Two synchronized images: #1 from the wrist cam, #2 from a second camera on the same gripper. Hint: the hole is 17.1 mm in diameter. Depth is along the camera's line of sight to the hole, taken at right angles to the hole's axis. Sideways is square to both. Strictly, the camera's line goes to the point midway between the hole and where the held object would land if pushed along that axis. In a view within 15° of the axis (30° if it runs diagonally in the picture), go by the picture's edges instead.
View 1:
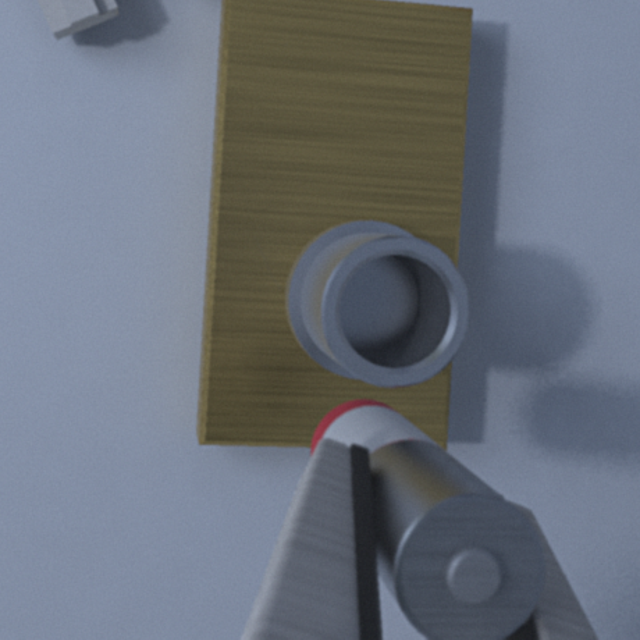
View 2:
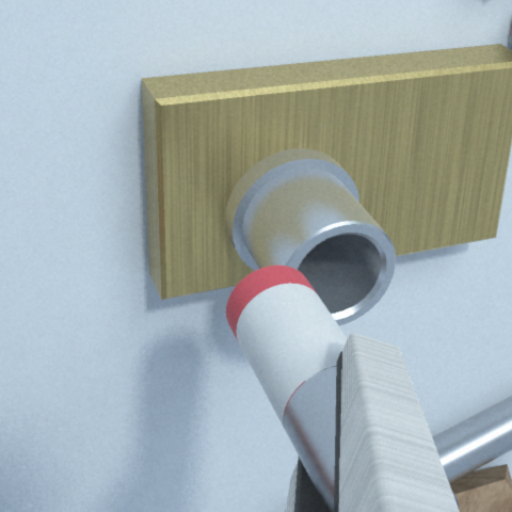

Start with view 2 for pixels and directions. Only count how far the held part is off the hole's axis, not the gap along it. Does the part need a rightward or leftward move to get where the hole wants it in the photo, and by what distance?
Rightward, 12.4 mm
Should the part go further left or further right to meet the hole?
right
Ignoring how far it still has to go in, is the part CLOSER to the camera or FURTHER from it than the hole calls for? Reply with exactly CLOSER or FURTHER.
CLOSER
